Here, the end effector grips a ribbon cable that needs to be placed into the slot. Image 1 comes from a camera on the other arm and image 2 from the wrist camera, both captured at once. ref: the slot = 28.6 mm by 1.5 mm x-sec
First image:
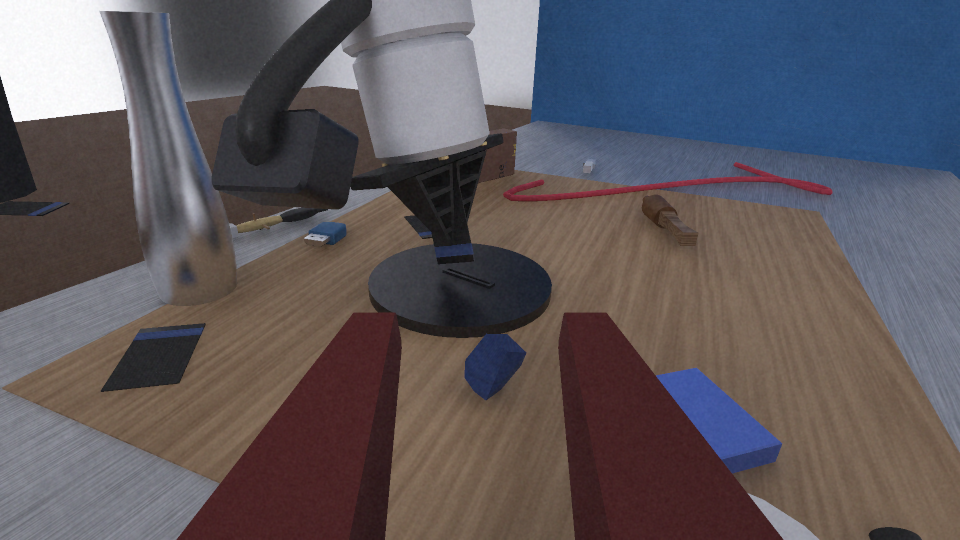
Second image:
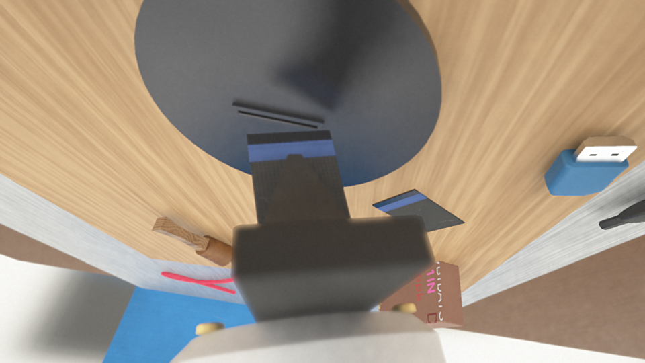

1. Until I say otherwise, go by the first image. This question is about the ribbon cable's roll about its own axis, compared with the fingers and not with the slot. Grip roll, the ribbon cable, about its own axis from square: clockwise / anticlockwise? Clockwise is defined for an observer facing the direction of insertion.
clockwise

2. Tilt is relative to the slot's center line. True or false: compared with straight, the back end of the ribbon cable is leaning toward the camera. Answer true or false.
false

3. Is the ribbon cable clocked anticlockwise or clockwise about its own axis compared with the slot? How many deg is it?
clockwise, 5°
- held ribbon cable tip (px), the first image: (455, 262)
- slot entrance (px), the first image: (468, 276)
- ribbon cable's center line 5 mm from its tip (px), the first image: (454, 254)
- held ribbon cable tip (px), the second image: (289, 132)
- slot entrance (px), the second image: (277, 120)
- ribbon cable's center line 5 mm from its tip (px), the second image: (291, 145)
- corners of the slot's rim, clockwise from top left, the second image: (238, 110), (317, 126), (316, 129), (238, 113)
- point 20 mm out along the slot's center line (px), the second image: (264, 165)
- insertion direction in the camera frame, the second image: [0.14, -0.84, 0.52]
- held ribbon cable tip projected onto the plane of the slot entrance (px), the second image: (293, 115)
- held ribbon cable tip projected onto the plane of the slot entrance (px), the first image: (455, 275)
